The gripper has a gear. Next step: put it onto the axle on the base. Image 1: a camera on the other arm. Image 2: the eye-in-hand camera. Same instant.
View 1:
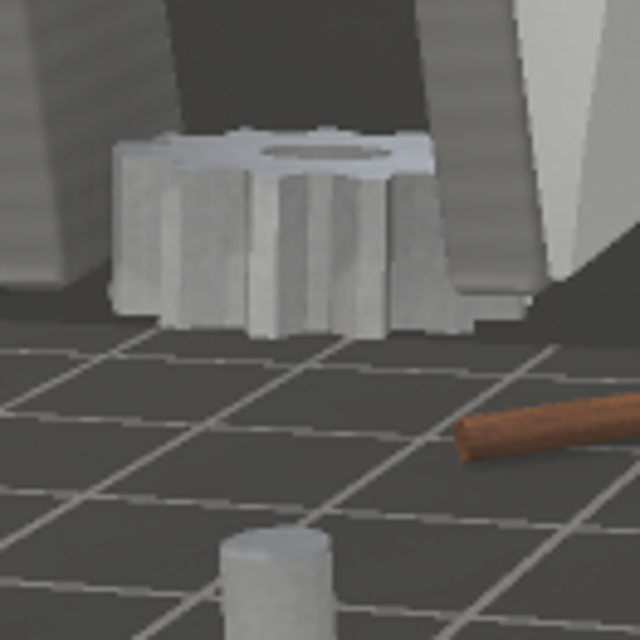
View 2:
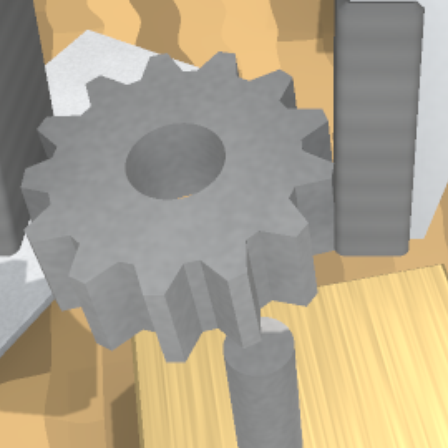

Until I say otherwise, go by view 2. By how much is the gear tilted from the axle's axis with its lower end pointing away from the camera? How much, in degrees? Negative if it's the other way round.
5
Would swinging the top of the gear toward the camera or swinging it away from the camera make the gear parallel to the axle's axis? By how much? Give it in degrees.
5 degrees away
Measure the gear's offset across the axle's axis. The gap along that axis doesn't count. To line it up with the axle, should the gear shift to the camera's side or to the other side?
the camera's side
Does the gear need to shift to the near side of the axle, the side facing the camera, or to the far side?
near
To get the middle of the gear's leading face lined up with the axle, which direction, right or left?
Right
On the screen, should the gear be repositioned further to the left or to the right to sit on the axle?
It should be repositioned further to the right.
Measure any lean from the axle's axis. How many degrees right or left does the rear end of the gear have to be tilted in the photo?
3° right.
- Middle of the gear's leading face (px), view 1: (322, 303)
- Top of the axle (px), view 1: (275, 543)
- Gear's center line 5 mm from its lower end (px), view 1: (324, 210)
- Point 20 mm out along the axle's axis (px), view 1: (253, 186)
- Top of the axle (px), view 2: (258, 345)
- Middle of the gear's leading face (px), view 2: (193, 230)
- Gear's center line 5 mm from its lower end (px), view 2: (182, 188)
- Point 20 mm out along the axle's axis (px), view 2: (238, 174)
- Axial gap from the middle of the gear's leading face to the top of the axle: 13.8 mm
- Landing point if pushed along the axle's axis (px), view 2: (212, 343)
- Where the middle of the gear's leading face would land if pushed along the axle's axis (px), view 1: (336, 551)
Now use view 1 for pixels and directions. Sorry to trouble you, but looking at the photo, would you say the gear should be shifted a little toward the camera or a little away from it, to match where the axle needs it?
away
